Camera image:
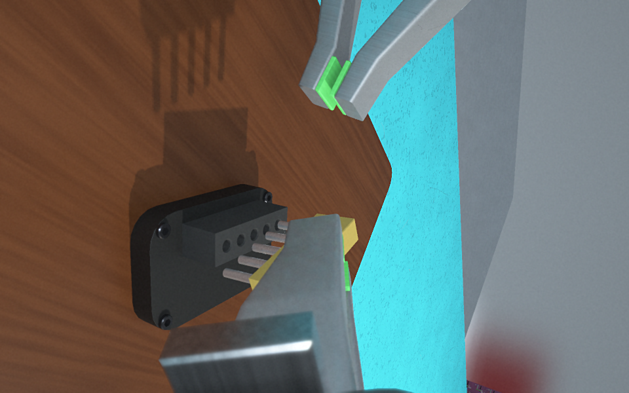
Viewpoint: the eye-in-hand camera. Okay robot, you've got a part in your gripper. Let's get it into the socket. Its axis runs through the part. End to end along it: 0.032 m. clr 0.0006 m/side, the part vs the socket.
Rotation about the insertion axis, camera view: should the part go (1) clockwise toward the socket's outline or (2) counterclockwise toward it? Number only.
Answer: 1

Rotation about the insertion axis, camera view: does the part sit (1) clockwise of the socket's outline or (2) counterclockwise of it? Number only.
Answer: 2

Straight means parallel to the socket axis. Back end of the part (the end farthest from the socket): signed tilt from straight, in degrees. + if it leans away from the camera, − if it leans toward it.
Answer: -5°

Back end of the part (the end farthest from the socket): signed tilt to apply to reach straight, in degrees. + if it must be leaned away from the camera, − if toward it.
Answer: 5°

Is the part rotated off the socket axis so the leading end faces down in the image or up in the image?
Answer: Down

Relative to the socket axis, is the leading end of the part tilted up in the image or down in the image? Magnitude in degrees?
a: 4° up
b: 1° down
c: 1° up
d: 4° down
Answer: d

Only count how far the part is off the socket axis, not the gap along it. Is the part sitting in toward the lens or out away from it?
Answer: in
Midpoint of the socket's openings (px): (254, 234)
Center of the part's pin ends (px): (254, 247)
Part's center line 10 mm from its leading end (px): (276, 251)
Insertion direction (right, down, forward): [-0.85, -0.18, 0.49]
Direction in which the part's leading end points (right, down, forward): [-0.83, -0.09, 0.55]
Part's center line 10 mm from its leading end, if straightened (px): (277, 253)
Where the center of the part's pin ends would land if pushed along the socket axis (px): (236, 241)
